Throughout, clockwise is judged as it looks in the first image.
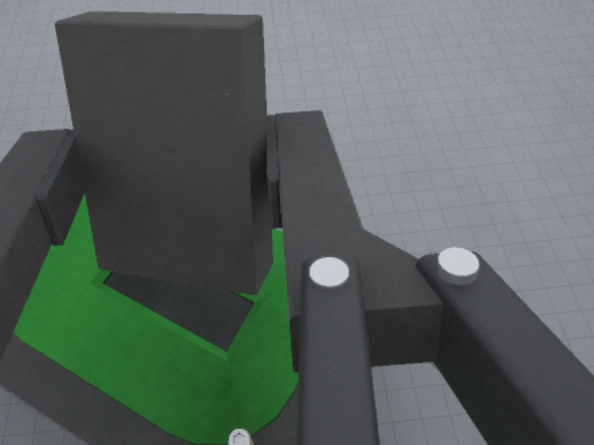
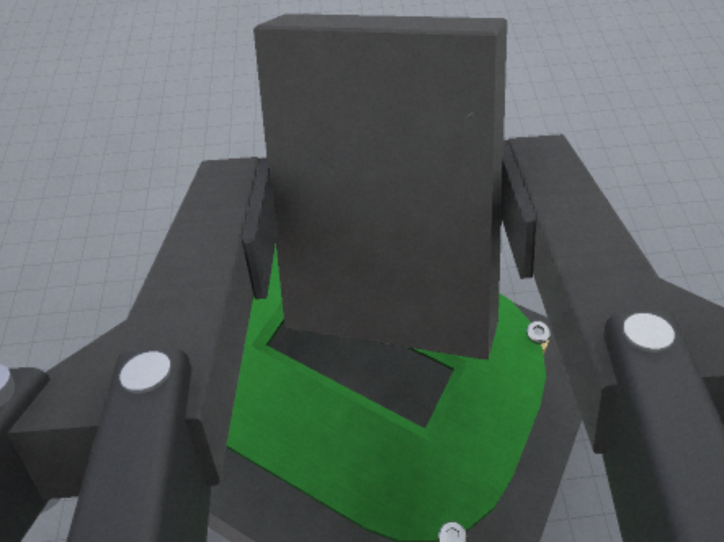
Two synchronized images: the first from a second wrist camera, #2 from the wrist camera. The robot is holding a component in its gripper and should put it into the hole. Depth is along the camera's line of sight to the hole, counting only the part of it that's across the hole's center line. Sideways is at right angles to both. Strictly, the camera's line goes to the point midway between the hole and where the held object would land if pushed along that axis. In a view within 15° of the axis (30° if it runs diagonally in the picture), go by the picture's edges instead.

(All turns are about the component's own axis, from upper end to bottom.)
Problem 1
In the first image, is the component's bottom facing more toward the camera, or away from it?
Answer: away
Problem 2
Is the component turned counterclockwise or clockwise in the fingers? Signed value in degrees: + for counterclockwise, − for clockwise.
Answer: -19
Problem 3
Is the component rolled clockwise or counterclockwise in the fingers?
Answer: clockwise
